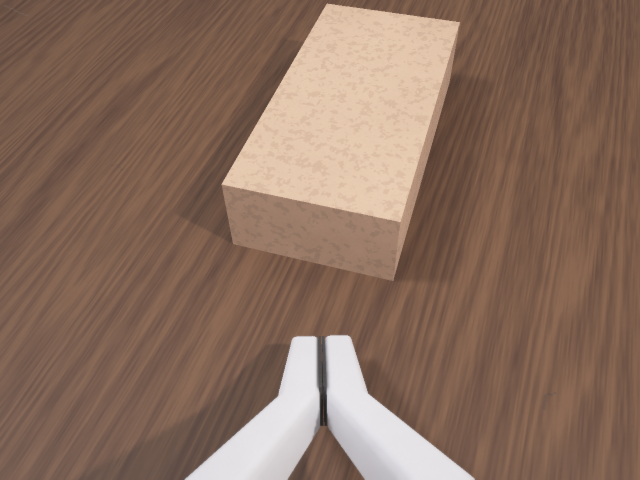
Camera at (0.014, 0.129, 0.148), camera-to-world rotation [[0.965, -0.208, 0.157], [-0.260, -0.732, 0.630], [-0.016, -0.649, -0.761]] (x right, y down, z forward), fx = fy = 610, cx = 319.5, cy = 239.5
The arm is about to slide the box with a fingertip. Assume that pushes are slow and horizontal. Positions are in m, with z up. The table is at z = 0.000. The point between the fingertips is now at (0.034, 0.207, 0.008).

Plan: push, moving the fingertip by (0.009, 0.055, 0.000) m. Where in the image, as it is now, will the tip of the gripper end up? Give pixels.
(303, 201)

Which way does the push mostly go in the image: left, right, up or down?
up

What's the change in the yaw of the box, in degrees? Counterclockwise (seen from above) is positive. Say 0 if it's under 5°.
-6
